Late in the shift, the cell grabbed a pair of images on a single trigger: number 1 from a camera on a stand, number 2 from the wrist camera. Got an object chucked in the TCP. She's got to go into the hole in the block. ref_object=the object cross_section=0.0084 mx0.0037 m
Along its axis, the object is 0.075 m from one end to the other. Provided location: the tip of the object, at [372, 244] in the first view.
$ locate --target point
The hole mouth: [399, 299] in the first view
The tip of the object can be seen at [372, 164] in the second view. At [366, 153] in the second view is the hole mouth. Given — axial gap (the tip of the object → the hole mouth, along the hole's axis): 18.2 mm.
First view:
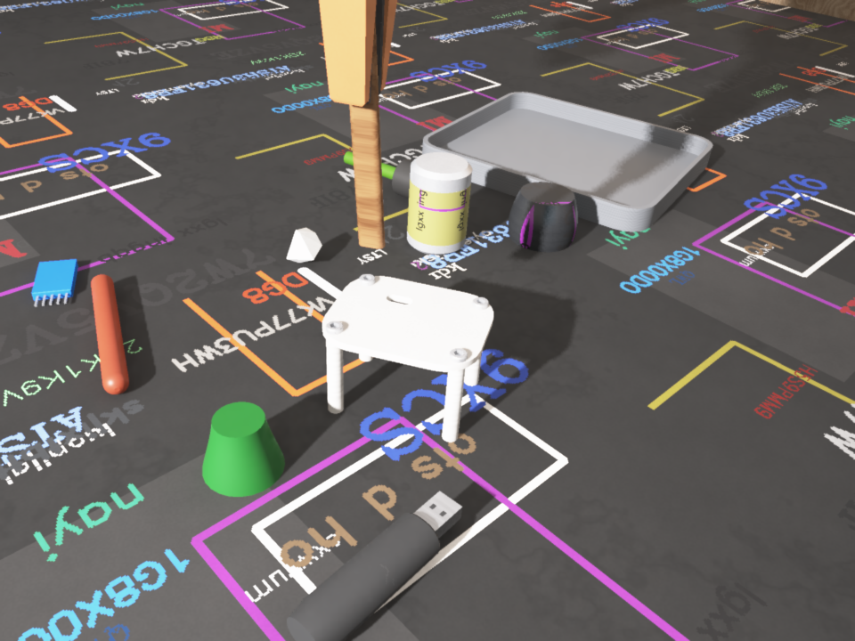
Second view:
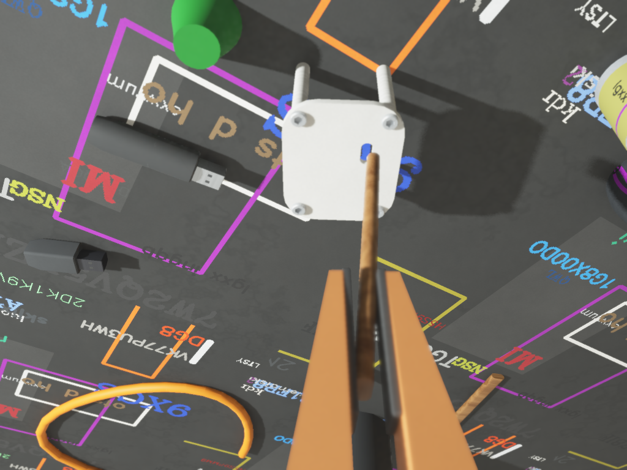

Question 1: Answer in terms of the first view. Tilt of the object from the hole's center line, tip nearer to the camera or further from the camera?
Further
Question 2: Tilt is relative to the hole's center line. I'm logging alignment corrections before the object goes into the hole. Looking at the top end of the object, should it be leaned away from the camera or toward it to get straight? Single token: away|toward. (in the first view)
away
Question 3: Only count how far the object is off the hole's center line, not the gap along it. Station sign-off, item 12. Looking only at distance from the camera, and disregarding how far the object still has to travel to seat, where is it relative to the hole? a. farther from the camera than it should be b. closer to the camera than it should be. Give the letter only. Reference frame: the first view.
a
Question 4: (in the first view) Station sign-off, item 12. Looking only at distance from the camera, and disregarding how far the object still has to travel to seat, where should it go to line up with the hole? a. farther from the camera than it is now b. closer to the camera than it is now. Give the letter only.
b
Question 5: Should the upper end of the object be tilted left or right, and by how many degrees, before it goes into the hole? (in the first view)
Right, 3 degrees
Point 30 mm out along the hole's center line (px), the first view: [402, 216]
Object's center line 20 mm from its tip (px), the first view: [368, 187]
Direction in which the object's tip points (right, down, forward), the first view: [0.00, 0.78, 0.63]
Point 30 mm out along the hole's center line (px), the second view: [370, 214]
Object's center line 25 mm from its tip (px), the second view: [370, 219]
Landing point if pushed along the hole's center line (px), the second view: [370, 129]
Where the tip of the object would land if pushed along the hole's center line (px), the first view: [371, 293]
